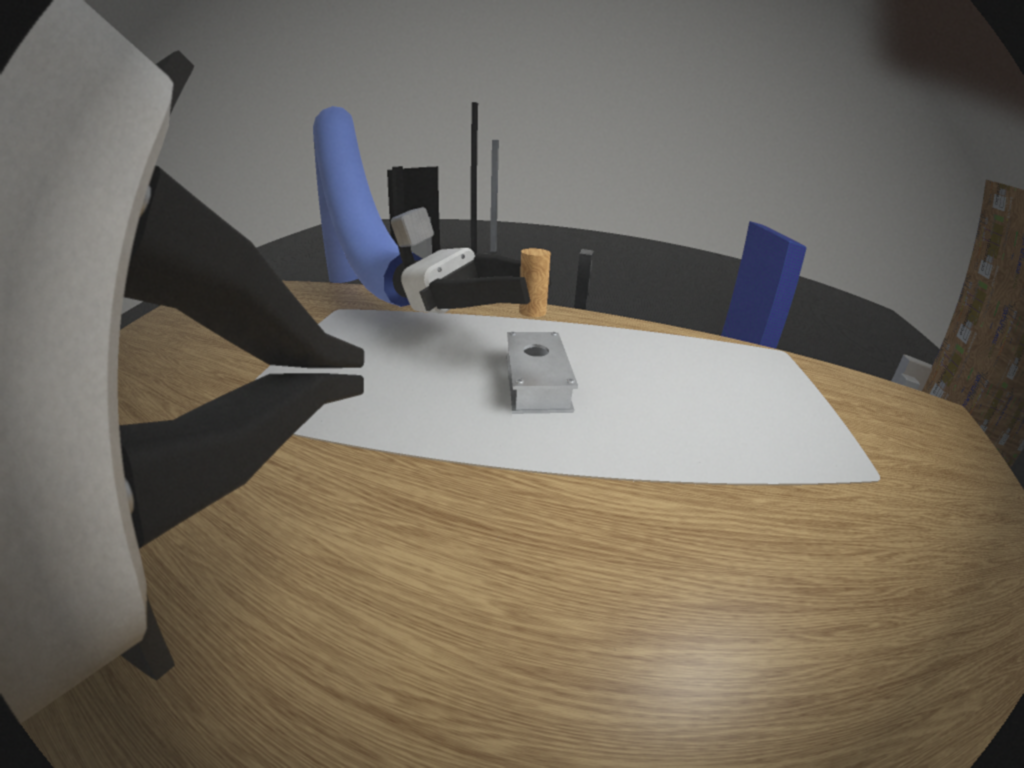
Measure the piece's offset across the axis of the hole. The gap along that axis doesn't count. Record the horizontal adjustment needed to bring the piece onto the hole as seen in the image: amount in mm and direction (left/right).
5.4 mm right

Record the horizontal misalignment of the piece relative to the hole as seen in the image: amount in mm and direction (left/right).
5.4 mm left
